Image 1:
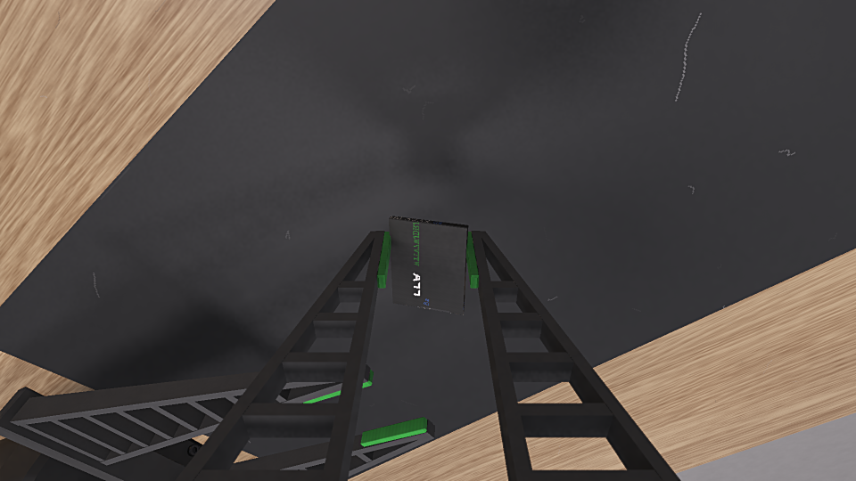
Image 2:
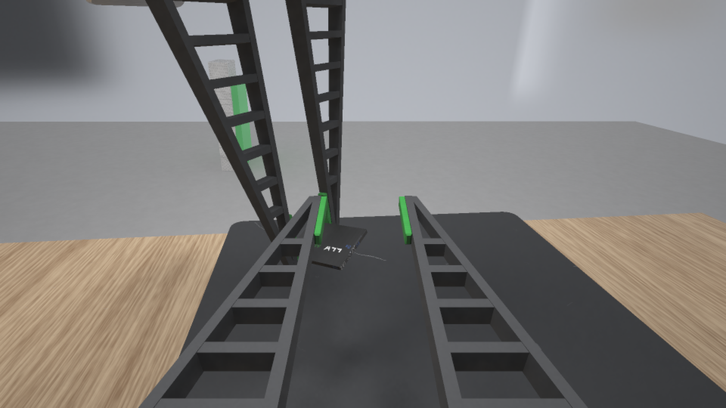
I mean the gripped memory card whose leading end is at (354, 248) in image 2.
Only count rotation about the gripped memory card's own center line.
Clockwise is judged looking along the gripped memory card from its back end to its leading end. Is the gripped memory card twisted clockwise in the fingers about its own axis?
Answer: yes

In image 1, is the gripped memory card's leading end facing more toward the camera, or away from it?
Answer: away

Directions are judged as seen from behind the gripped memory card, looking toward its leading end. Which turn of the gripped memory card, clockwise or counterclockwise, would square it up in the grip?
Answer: counterclockwise

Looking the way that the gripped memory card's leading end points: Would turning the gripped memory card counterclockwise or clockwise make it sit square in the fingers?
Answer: counterclockwise

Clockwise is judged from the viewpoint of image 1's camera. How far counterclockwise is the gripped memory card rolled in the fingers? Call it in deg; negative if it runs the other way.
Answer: -15
